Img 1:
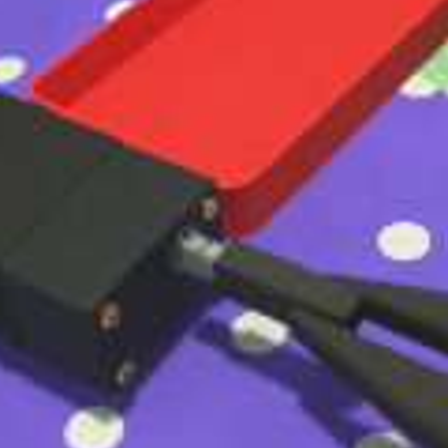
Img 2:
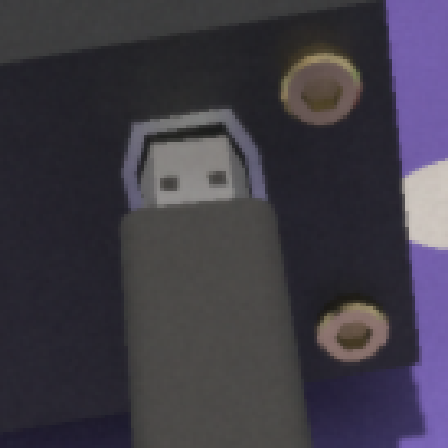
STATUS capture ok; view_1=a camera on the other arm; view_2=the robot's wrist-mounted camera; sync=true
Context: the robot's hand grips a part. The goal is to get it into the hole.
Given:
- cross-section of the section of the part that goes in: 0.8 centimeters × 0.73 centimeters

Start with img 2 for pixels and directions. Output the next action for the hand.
Roll the part 4° anticlockwise, as seen from its back end. Then push it straight in.
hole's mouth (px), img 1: (185, 248)
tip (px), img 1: (188, 249)
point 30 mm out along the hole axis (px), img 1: (280, 290)
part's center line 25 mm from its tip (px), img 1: (267, 284)
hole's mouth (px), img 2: (192, 172)
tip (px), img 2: (193, 180)
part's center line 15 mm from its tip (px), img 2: (206, 300)
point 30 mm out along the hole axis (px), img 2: (220, 428)
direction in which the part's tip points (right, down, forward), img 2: [-0.11, -0.74, 0.66]
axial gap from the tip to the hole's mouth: 1.0 mm
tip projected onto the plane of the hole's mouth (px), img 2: (192, 173)
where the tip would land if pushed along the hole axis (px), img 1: (185, 248)
